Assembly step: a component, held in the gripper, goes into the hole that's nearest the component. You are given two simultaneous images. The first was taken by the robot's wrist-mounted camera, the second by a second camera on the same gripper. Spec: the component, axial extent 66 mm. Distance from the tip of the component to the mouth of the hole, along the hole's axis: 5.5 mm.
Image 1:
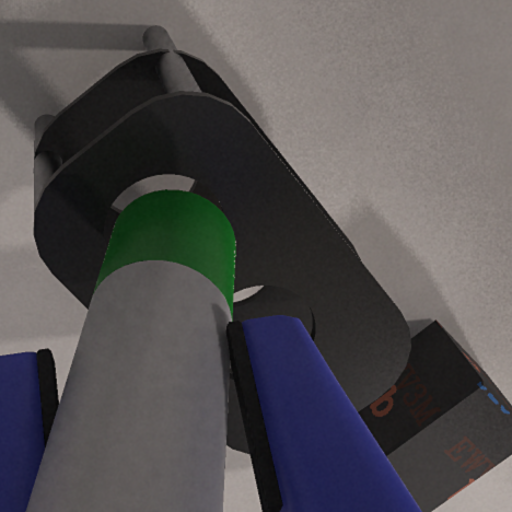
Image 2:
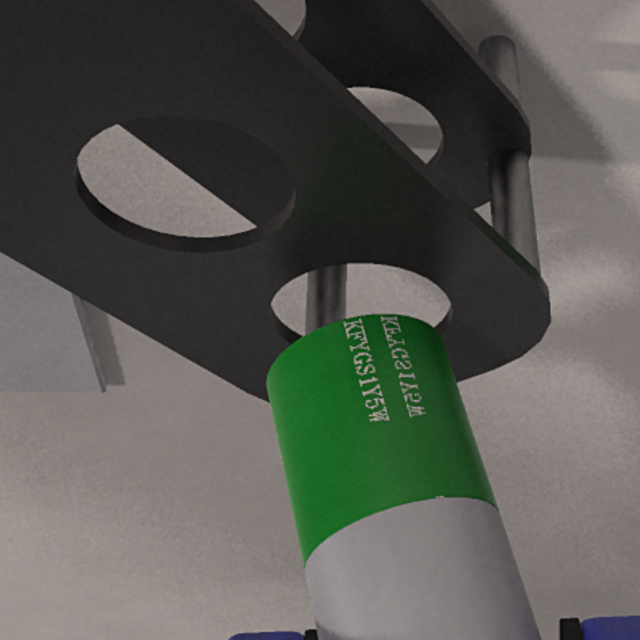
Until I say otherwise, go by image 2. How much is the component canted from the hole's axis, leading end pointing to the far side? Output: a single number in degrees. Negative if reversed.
2

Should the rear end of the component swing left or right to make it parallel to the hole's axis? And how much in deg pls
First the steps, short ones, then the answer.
Leading end at x=355, y=365
20 mm back along its center line: x=405, y=548
If it were straight, that would be at x=353, y=558
The difference has a component of 51.4 px right
At about 11.1 px/mm, that's 51.4 / 11.1 = 4.6 mm
Its rear end leans asin(4.6 / 20) = 13° that way, so its leading end points left
So: Left, 13°

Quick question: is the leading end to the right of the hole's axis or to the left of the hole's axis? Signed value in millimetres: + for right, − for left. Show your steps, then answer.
Leading end at x=355, y=365, hole at x=361, y=315
Gap along the axis ≈ 5.5 mm
Pushed straight in, it lands at x=356, y=319
Its miss has a component of 5.0 px left
Scale that way ≈ 9.64 px/mm
Offset = 5.0 / 9.64 = 0.5 mm
So: -0.5

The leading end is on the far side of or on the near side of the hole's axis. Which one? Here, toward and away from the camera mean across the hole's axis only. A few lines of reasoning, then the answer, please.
Image 2: leading end at x=355, y=365, hole at x=361, y=315
Image 1: leading end at x=173, y=243, hole at x=165, y=231
Let g be the gap along the axis, d the offset away from image 2's camera, and s the offset to the right in image 2
s ≈ -0.5 mm
In image 2 it looks 5.0 mm out along the axis: 0.84 g + 0.54 d = 5.0
In image 1 it looks 2.1 mm out along the axis: 0.47 g - 0.86 d - 0.22 s = 2.1
Solving: g = 5.5 mm, d = 0.7 mm
So: Far side
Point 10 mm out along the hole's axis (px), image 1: x=174, y=262
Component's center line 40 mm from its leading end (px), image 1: x=140, y=431
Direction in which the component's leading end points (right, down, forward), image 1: [0.14, -0.44, 0.89]
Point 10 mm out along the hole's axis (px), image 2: x=360, y=401
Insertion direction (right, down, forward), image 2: [-0.04, -0.80, 0.60]
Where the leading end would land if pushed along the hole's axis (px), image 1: x=168, y=227
